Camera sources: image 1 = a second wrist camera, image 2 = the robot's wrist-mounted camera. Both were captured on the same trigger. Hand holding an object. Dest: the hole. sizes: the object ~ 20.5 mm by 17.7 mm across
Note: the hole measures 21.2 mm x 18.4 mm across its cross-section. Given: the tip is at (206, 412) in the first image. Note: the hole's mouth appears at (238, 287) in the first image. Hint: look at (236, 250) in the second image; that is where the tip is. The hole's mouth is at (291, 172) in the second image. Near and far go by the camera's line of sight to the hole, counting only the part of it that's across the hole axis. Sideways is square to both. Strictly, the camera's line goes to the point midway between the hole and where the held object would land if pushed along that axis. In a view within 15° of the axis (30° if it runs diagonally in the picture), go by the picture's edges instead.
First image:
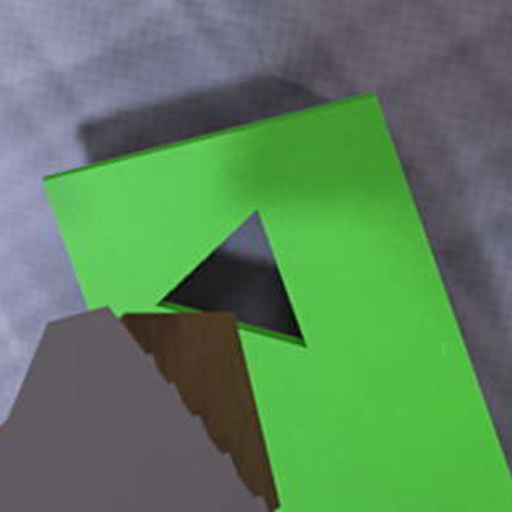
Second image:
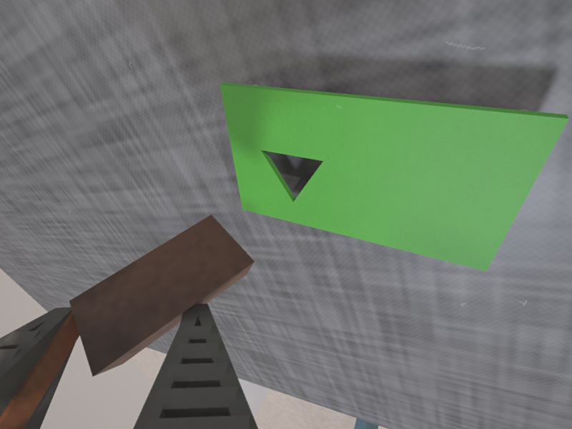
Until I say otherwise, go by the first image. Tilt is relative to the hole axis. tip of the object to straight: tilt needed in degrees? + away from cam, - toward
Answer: -25°

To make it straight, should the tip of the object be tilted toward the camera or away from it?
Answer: The tip should be tilted 25° toward the camera.

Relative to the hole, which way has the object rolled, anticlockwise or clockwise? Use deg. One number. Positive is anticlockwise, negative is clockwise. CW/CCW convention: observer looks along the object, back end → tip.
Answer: -1

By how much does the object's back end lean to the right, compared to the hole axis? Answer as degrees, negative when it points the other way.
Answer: -15

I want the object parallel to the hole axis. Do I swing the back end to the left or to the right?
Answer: Right
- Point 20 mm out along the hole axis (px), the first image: (242, 358)
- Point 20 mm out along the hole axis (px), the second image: (263, 208)
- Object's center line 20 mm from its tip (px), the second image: (166, 297)
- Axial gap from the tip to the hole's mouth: 33.3 mm
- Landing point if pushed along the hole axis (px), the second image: (288, 182)
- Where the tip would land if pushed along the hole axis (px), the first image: (206, 285)
